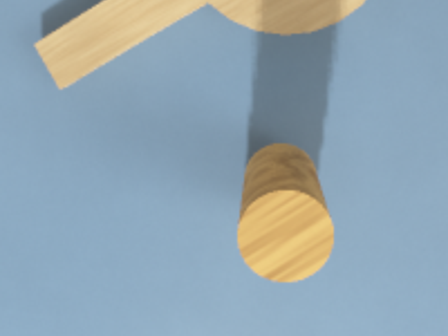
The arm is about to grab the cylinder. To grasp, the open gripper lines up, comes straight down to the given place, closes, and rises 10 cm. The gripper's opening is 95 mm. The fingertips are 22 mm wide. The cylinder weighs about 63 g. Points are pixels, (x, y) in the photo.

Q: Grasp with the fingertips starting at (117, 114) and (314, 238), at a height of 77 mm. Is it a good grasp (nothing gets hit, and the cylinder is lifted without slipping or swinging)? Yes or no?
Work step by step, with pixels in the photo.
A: Way in: a finger hits the cylinder at (308, 276).
Answer: No
